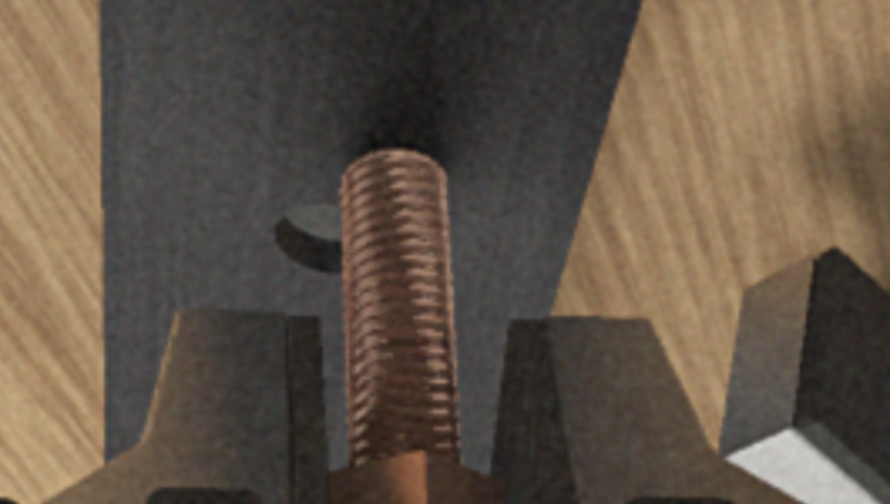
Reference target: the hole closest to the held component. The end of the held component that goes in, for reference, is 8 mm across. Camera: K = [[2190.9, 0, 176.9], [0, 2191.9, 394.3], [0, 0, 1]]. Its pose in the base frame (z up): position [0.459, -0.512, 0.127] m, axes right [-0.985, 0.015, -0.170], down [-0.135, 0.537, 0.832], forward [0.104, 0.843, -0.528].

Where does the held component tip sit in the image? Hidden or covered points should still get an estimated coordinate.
[393, 179]
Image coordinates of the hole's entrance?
[330, 240]
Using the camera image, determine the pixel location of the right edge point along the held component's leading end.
[443, 180]
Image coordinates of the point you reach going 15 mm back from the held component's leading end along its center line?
[399, 344]
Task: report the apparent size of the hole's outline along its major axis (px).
113
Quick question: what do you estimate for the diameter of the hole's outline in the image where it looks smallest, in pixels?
68
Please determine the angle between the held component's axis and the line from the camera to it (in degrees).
52.1
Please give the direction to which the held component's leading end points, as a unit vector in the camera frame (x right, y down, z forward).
[0.02, -0.84, 0.53]
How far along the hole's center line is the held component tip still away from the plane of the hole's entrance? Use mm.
1 mm
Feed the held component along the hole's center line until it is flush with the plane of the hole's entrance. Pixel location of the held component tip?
[394, 172]
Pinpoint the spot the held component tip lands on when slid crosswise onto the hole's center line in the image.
[329, 247]
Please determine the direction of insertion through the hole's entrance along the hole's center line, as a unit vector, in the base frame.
[0.00, 0.00, -1.00]
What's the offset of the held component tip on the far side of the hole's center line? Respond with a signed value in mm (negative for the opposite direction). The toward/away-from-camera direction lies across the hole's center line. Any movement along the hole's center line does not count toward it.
-10
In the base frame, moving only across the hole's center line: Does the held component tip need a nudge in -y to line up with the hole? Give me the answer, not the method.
no
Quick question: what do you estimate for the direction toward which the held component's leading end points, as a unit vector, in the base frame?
[0.15, 0.00, -0.99]
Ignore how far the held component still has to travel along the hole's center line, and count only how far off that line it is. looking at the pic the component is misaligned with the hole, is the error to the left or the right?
to the right
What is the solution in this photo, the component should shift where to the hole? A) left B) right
A
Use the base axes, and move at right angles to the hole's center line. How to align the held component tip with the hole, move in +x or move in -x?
+x
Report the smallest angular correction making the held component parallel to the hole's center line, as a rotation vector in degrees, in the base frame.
[0, 9, 0]
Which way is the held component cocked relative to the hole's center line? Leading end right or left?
left
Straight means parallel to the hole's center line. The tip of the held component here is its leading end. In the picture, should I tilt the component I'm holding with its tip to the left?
No
